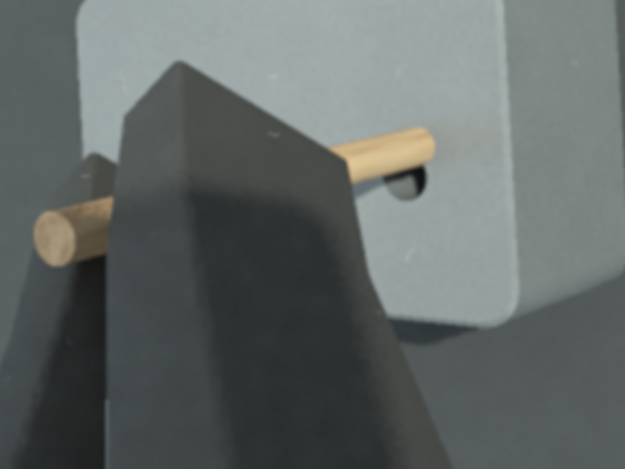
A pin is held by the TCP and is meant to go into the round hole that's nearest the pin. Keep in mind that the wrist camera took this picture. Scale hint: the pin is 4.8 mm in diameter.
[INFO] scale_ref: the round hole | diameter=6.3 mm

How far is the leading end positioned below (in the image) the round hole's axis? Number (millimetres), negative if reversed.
-3.4

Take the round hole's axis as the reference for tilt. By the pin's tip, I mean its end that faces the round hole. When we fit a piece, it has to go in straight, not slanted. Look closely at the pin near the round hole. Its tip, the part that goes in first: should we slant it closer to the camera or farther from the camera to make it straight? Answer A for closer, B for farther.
A

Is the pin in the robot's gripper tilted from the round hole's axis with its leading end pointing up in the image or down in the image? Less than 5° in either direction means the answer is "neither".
neither

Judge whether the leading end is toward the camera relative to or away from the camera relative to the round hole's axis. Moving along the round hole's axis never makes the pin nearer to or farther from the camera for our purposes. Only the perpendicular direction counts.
Toward

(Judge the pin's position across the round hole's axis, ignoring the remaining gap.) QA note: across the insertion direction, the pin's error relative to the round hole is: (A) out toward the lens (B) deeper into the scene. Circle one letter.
A
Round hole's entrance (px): (404, 176)
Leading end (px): (416, 146)
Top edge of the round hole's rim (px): (399, 151)
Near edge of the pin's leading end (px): (433, 142)
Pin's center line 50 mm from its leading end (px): (174, 208)
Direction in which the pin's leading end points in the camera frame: [0.63, -0.06, 0.78]
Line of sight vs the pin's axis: 28.4°
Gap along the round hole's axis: 0.3 mm
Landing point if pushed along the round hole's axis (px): (418, 146)
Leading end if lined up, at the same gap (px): (403, 176)
